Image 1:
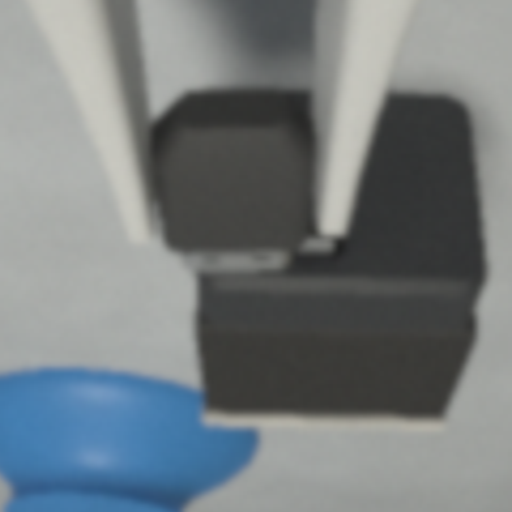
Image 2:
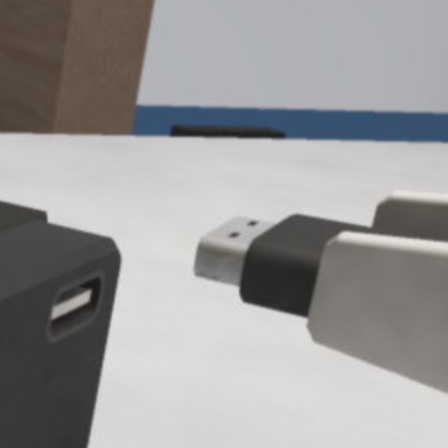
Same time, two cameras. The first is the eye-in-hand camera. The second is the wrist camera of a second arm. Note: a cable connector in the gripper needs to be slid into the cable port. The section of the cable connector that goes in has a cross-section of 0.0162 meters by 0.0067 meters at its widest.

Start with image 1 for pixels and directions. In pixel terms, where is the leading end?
(235, 251)

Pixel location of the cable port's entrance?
(295, 241)

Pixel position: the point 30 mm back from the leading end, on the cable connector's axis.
(233, 127)

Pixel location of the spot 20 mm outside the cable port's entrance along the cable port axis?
(298, 170)

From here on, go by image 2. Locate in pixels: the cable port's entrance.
(76, 305)

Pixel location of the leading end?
(216, 245)

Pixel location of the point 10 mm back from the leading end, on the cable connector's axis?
(286, 260)

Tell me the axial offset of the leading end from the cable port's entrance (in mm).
16.2 mm

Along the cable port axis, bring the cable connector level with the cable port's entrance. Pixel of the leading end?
(114, 222)

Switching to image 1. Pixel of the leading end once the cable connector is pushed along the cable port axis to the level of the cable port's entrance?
(238, 304)

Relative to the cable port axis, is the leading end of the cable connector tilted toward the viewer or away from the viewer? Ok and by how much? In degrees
away, 1°

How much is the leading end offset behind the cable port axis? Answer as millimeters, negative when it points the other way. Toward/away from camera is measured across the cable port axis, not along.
-12.1

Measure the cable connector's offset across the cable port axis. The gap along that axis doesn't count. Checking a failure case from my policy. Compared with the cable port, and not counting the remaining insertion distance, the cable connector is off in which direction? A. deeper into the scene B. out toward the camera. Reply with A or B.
B

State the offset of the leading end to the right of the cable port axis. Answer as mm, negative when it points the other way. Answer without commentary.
-9.4

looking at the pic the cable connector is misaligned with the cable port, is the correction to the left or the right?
to the right
